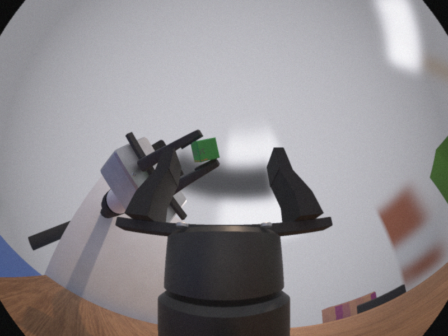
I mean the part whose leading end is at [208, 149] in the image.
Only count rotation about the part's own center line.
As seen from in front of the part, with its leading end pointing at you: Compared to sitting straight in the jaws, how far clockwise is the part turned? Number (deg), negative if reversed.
20

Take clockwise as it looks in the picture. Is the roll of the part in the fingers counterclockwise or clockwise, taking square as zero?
clockwise

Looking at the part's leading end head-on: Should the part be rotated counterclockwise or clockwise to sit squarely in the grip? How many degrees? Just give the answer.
counterclockwise, 20°

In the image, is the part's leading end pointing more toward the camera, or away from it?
toward

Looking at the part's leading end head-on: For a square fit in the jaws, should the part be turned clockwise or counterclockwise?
counterclockwise
